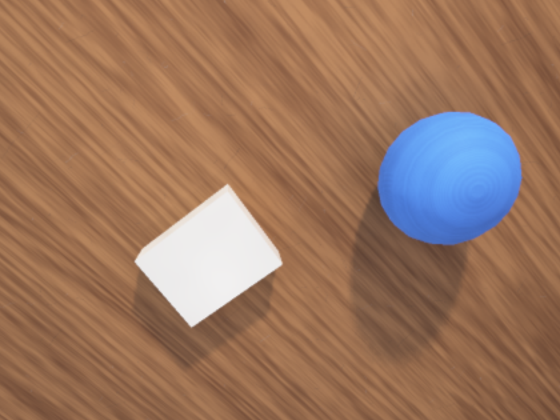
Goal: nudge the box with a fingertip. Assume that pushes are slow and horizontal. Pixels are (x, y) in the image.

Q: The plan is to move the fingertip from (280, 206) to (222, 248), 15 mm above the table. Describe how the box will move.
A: It slides along with almost no turn.
